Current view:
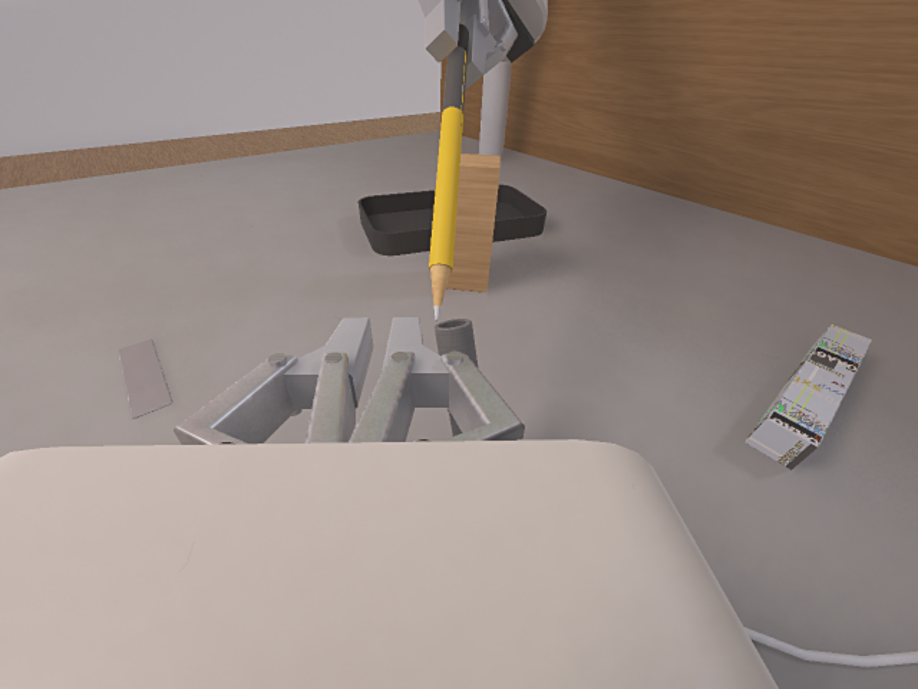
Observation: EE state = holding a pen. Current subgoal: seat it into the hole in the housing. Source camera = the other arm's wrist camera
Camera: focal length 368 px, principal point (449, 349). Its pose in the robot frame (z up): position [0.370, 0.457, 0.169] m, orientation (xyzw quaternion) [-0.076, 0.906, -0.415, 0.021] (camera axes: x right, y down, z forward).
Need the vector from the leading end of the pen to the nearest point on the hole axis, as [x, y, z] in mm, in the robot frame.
[-5.5, -3.6, 0.0]
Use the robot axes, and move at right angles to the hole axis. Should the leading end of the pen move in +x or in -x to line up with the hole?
-x
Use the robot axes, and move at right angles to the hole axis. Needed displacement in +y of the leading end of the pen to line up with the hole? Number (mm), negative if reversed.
-3.6
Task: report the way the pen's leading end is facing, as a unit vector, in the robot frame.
[-0.08, 0.81, -0.58]
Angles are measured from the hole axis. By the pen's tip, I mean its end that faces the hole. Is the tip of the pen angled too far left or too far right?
Too far left
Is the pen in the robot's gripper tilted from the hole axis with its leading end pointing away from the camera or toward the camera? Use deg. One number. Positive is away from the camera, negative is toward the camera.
-31
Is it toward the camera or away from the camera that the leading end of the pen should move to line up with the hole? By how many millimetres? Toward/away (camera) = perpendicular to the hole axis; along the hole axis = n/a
Hard to tell from this view: probably between 4.0 mm toward and 7.0 mm away. I'd look again from closer, or from another side.
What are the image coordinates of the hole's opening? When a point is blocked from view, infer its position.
(452, 323)
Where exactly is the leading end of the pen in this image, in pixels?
(436, 320)
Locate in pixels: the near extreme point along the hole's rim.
(453, 326)
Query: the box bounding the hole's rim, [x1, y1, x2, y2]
[438, 319, 467, 327]
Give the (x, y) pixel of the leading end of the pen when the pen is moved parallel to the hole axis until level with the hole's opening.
(437, 327)
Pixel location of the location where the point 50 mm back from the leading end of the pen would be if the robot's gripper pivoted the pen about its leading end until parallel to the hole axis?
(413, 182)
